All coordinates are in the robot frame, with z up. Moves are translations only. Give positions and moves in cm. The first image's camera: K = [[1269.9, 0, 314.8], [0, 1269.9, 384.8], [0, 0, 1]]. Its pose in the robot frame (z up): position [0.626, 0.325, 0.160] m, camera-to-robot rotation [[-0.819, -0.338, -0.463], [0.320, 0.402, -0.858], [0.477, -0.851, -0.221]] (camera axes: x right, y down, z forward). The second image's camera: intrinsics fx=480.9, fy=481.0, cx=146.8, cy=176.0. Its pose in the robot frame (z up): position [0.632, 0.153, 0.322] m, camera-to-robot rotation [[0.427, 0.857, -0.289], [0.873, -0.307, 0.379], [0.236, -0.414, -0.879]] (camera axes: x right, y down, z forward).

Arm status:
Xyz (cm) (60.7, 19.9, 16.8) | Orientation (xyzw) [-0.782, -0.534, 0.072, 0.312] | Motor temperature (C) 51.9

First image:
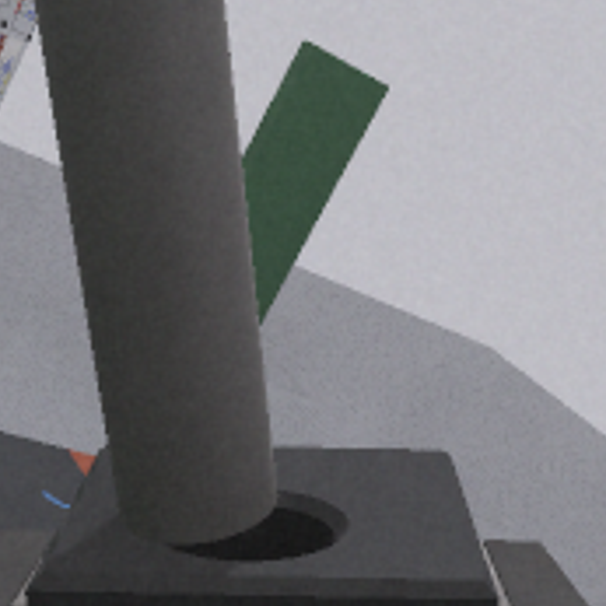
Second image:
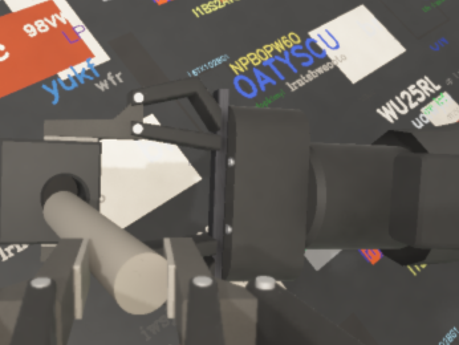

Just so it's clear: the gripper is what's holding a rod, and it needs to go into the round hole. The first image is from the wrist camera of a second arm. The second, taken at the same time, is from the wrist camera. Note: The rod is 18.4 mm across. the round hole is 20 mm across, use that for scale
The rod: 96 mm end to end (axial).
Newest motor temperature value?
51.9 C

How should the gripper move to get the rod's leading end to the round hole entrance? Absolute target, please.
(60.2, 20.2, 16.9)
